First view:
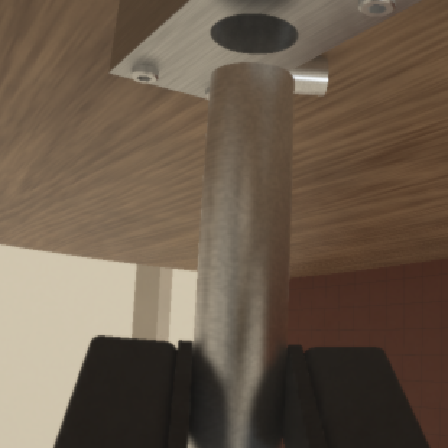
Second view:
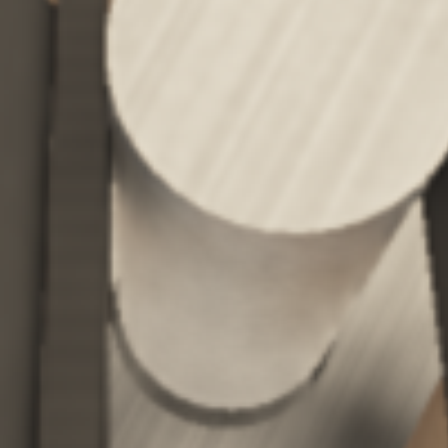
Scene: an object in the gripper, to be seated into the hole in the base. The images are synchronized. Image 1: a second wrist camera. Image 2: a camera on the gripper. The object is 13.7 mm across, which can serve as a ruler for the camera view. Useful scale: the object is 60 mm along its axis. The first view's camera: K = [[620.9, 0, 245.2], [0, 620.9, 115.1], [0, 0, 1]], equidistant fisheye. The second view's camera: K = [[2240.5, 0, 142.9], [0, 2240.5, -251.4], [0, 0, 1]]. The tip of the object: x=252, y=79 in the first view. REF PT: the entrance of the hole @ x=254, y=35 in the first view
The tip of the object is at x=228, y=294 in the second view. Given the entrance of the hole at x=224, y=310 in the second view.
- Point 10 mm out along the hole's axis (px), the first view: x=251, y=90
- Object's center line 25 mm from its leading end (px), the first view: x=245, y=232
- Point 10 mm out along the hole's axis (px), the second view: x=229, y=288
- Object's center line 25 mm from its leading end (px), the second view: x=247, y=221
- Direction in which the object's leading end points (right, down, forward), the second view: [0.00, 0.38, 0.93]
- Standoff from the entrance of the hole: 8 mm
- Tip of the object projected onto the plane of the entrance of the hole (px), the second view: x=224, y=313
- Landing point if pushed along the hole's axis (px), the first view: x=254, y=34
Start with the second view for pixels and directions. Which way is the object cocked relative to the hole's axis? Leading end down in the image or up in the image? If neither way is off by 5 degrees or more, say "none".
none
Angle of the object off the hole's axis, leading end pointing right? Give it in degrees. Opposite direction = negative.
0
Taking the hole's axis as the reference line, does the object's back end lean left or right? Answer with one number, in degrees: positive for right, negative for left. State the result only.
0
